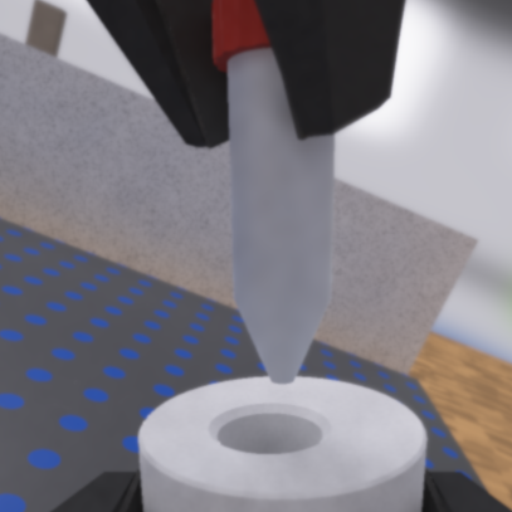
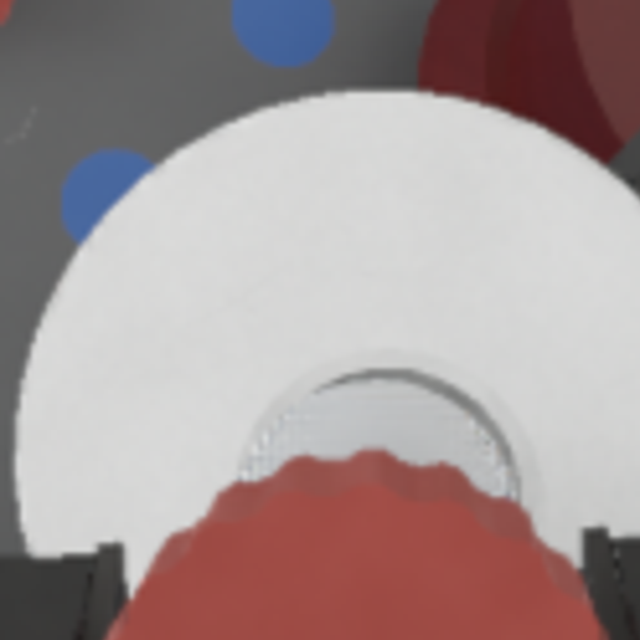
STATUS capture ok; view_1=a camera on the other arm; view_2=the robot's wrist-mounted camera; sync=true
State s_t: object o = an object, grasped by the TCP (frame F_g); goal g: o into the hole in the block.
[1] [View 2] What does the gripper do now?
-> Shift the object 3.1 mm down in the image. Then push it straight in.
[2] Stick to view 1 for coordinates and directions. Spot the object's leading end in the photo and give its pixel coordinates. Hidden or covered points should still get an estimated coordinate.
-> [282, 380]
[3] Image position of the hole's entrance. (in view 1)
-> [270, 425]
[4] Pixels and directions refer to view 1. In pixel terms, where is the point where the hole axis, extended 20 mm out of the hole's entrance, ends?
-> [269, 302]
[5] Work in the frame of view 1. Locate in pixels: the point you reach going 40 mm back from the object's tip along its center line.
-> [282, 113]
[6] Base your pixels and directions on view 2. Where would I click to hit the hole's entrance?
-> [388, 505]
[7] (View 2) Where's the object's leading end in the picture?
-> [379, 476]
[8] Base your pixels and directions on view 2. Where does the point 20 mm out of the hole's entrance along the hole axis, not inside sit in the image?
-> [384, 579]
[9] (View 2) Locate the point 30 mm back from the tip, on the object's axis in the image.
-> [369, 597]
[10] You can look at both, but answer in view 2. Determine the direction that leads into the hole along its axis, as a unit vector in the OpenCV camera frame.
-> [0.01, 0.06, 1.00]
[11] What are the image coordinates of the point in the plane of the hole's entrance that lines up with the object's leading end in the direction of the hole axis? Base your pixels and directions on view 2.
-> [381, 456]
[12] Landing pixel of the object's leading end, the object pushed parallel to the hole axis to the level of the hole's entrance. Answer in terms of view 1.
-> [282, 419]
